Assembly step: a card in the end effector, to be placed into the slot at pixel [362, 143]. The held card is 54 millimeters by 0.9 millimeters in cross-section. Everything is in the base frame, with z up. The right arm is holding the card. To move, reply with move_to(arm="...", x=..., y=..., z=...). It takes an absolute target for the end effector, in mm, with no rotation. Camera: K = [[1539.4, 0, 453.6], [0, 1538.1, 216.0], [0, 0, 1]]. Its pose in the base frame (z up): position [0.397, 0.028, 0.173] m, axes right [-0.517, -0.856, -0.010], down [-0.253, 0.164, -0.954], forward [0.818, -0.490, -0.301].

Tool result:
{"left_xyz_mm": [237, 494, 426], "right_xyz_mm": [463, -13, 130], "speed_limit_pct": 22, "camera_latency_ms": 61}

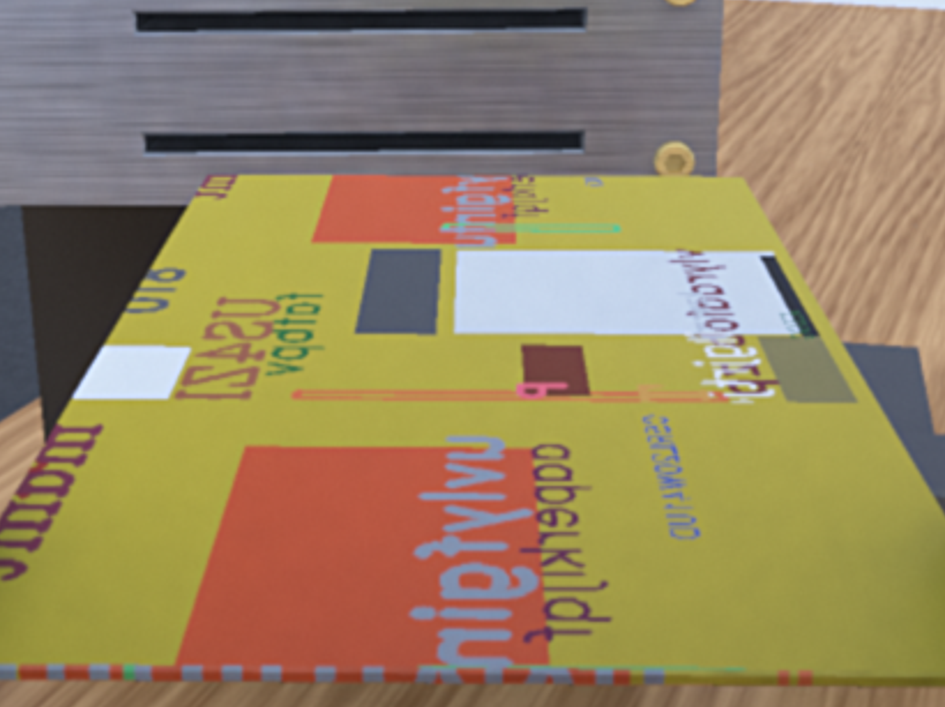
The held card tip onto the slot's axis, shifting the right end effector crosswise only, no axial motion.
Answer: move_to(arm="right", x=470, y=-1, z=124)
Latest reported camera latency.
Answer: 61 ms
